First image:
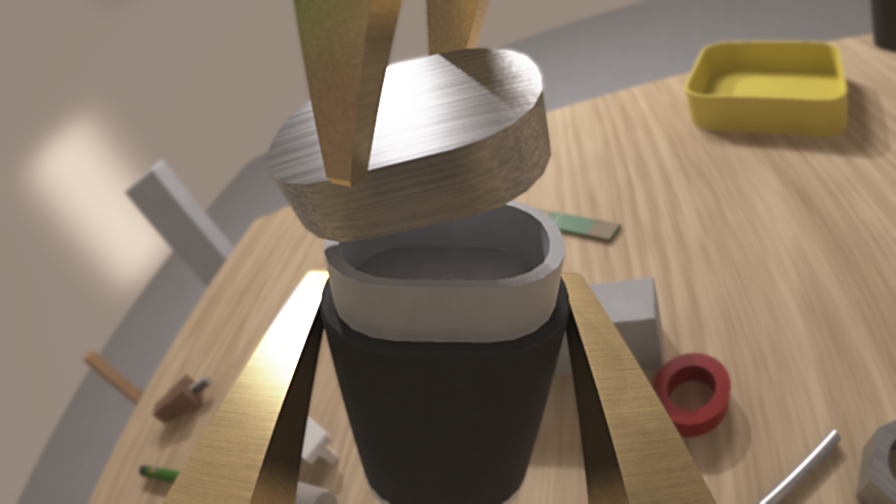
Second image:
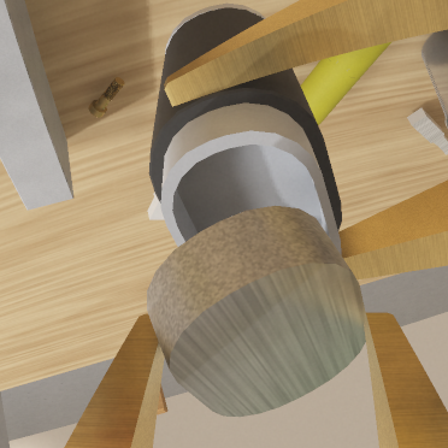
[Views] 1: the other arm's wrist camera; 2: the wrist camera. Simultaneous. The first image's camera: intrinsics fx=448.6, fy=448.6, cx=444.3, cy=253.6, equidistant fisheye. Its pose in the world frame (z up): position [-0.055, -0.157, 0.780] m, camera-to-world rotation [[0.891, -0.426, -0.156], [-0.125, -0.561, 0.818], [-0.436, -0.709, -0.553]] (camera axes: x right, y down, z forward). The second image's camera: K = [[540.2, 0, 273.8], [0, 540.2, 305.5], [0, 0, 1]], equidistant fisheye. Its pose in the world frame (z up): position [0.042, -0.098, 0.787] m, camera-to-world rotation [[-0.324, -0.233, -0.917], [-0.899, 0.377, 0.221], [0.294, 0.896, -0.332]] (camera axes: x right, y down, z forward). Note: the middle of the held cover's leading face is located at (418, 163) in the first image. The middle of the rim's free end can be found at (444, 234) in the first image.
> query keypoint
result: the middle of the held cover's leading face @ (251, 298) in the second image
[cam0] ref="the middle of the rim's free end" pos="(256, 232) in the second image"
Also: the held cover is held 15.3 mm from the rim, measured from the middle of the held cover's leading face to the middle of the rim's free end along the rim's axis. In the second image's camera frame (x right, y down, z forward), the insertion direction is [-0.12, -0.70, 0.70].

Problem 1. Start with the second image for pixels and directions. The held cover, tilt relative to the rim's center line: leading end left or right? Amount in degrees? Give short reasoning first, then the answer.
Leading end at (251, 298)
10 mm back along its center line: (269, 333)
If it were straight, that would be at (256, 331)
The difference has a component of 13.2 px right
At about 4.71 px/mm, that's 13.2 / 4.71 = 2.8 mm
Its rear end leans asin(2.8 / 10) = 16° that way, so its leading end points left
Answer: 16° left
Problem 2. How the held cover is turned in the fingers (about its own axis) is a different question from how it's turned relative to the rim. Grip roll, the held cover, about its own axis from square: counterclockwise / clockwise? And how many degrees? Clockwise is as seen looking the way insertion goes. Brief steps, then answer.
Across its leading end, its midline runs from (173, 341) to (331, 256)
Square in the fingers, that would run from (166, 330) to (331, 269)
So it's rolled about 15° counterclockwise
Answer: 15° counterclockwise
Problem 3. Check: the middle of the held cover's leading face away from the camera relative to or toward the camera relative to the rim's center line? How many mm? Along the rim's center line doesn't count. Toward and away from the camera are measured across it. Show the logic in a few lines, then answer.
The second image: leading end at (251, 298), rim at (256, 232)
The first image: leading end at (418, 163), rim at (444, 234)
Let g be the gap along the axis, d the offset away from the second image's camera, and s the offset to the right in the second image
s ≈ -3.2 mm
In the second image it looks 14.4 mm out along the axis: 0.61 g + 0.79 d + 0.02 s = 14.4
In the first image it looks 15.4 mm out along the axis: 0.85 g + 0.12 d - 0.52 s = 15.4
Solving: g = 15.2 mm, d = 6.5 mm
Answer: 6.5 mm away
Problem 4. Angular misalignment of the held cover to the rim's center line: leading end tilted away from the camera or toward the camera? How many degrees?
12° toward
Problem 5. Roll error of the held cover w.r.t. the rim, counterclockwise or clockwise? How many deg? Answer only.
2° counterclockwise
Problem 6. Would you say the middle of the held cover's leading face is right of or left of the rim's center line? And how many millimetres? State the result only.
3.2 mm left
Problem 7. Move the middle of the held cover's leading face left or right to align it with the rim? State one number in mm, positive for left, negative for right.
-3.2
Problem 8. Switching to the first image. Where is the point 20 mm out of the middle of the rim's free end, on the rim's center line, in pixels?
(444, 150)
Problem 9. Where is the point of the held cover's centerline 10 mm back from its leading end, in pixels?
(404, 126)
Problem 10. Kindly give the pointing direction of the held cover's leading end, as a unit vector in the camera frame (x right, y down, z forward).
[0.25, 0.64, 0.72]
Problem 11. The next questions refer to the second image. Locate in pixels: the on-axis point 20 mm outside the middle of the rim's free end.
(265, 290)
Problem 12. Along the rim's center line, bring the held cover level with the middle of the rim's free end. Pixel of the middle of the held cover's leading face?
(245, 255)
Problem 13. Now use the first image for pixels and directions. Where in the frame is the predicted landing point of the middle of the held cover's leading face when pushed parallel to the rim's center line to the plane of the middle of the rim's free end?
(420, 224)
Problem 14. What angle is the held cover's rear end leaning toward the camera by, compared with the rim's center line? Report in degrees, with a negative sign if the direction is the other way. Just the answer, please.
13
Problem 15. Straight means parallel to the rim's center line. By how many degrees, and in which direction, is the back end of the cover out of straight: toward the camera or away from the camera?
13°, toward the camera
